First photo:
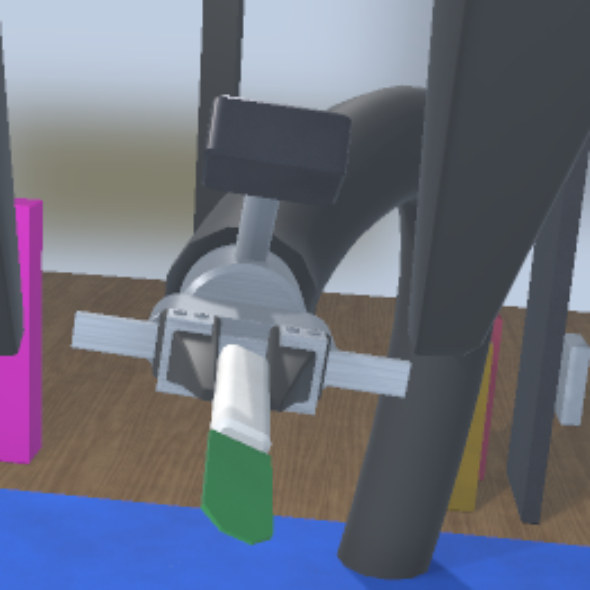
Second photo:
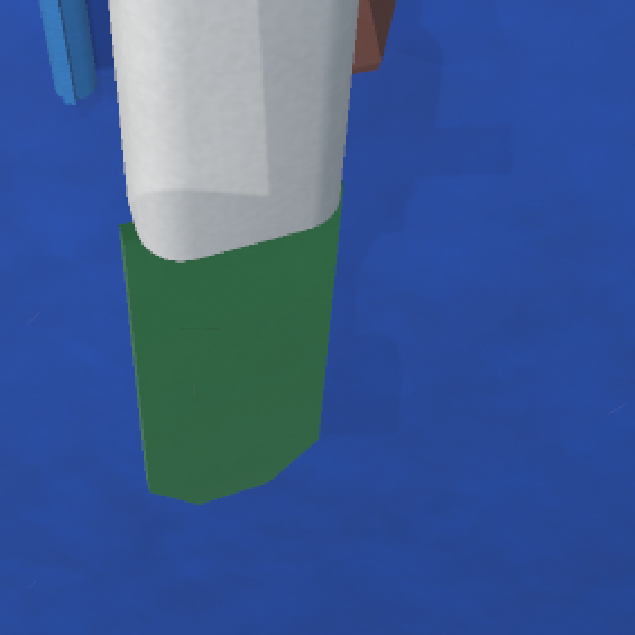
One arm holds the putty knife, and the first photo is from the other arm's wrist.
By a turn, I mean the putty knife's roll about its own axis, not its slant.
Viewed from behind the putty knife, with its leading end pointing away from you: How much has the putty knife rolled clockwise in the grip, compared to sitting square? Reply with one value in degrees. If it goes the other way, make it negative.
-17
